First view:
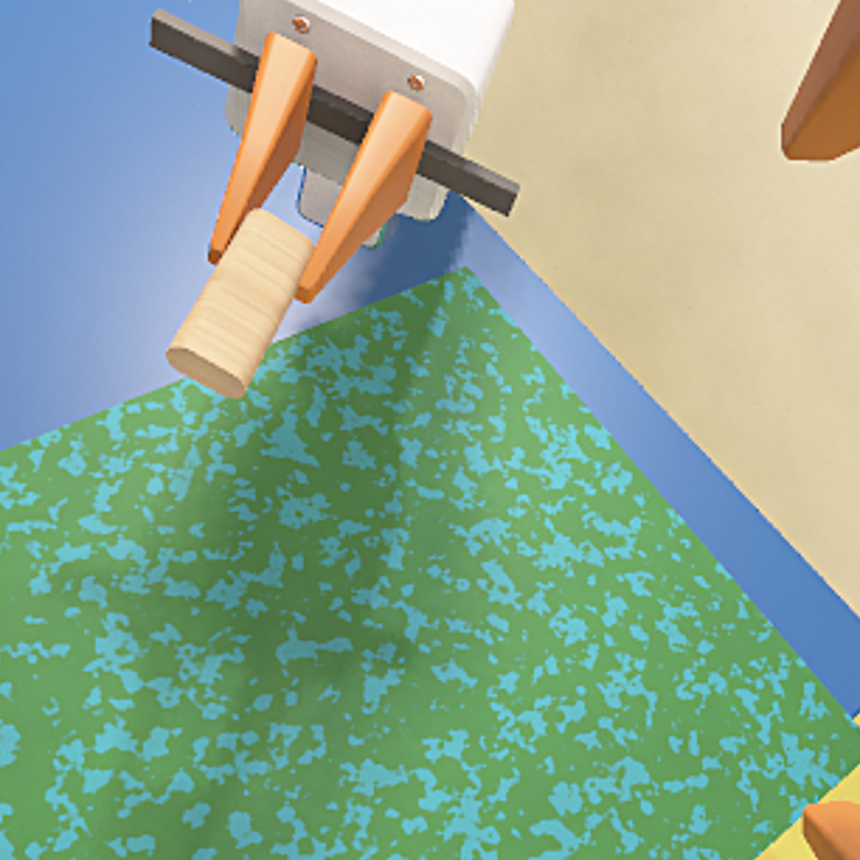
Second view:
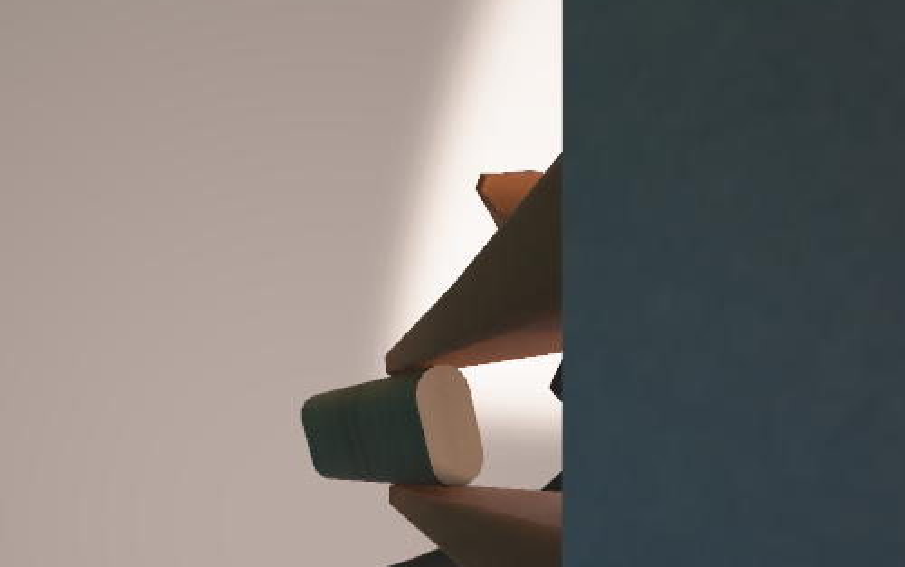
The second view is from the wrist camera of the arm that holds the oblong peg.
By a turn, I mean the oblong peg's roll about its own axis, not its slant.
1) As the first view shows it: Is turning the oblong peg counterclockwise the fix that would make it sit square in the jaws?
yes

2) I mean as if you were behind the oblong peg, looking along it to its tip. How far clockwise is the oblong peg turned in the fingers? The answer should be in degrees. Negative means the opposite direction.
-13

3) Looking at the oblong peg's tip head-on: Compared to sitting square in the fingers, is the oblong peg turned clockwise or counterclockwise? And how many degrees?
13° clockwise

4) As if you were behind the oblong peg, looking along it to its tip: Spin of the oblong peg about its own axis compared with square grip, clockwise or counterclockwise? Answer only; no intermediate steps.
counterclockwise
